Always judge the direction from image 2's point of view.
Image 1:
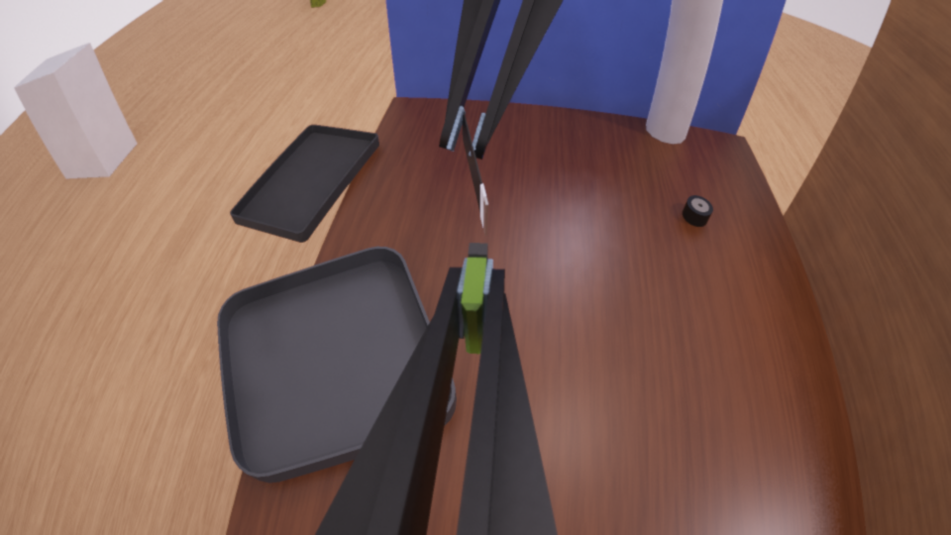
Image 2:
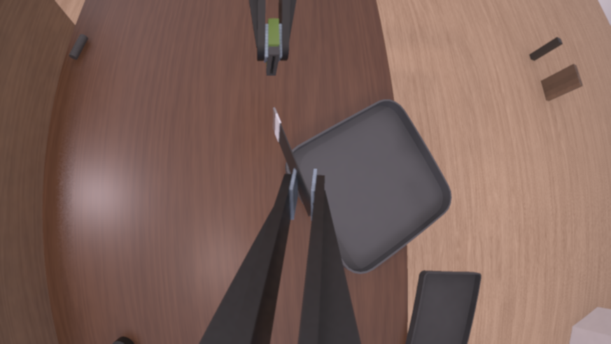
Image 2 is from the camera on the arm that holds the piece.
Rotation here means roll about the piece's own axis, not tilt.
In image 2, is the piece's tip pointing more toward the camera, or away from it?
away
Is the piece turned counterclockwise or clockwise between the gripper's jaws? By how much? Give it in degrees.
clockwise, 10°
